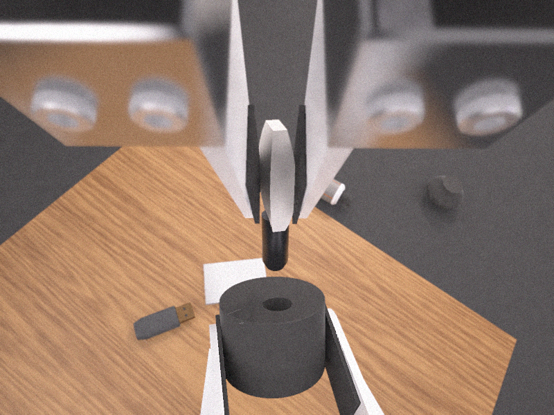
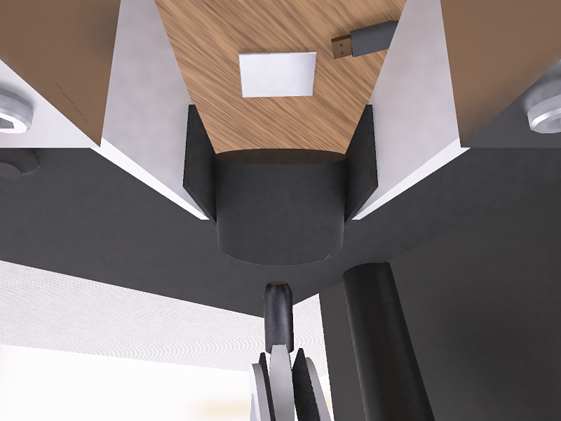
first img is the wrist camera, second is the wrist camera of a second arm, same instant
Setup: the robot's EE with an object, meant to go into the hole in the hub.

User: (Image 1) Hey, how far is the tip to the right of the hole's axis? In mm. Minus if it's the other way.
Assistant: 0
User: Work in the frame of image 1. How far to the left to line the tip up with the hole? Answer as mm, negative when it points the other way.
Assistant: 0
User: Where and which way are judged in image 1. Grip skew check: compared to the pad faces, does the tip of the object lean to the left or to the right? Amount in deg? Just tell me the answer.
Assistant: 0.0°
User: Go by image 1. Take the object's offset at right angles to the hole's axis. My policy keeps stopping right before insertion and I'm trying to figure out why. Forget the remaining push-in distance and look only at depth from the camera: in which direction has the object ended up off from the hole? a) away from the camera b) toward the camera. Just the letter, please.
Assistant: a
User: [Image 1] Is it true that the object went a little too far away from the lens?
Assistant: Yes
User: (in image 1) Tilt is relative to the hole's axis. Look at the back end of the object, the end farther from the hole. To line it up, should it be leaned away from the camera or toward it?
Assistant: Away
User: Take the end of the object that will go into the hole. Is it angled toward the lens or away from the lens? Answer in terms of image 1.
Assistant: Away from the lens
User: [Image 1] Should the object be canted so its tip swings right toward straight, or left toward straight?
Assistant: Right
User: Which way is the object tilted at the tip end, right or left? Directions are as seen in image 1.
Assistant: Left
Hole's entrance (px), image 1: [277, 303]
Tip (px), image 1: [275, 265]
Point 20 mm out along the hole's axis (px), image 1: [276, 246]
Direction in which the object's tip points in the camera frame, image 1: [-0.01, 0.87, 0.49]
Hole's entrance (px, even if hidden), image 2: [278, 248]
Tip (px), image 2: [277, 282]
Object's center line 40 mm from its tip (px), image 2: [282, 417]
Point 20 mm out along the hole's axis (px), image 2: [278, 310]
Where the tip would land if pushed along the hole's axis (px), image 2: [277, 244]
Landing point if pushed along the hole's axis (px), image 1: [276, 299]
